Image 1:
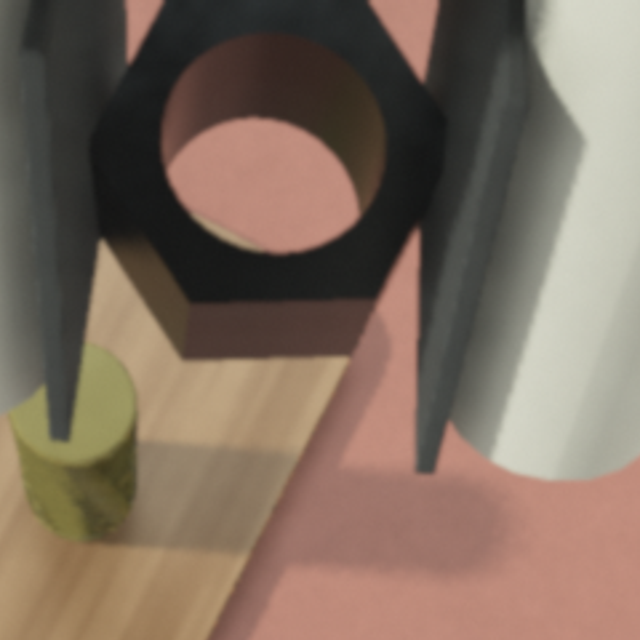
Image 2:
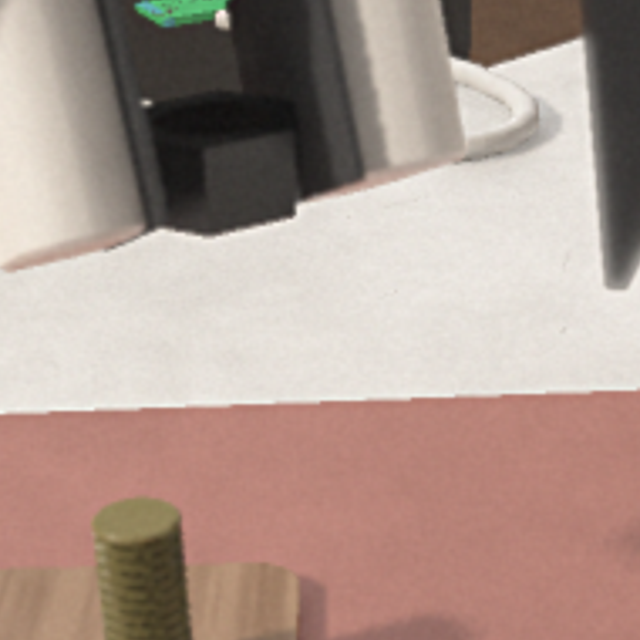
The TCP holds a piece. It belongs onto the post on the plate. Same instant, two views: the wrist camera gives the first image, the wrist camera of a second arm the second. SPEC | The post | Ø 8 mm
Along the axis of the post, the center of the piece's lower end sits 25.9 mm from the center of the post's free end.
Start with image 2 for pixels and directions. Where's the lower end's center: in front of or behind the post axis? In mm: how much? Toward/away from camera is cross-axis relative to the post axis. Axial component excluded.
2.0 mm behind
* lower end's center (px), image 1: [258, 217]
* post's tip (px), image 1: [73, 400]
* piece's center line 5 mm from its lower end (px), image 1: [269, 163]
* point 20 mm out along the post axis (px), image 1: [59, 249]
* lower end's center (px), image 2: [215, 204]
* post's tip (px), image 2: [135, 517]
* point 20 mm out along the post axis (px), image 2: [112, 295]
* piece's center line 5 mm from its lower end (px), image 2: [212, 141]
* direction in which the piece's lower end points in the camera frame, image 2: [0.07, 0.83, 0.55]
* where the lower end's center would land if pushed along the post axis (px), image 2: [235, 497]
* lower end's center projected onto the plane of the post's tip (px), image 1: [221, 420]
